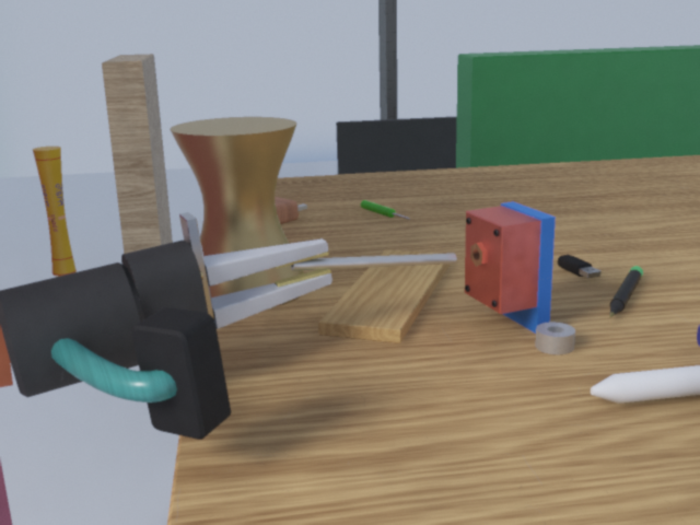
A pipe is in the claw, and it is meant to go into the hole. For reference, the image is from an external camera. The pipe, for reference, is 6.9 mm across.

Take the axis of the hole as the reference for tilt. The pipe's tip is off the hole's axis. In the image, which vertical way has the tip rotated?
Down

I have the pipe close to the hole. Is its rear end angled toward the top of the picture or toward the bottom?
Top

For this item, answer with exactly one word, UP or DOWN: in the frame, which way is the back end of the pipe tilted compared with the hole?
UP

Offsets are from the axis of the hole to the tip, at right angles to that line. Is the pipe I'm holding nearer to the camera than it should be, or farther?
It's farther than it should be.

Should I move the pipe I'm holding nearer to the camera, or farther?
I should move it nearer.
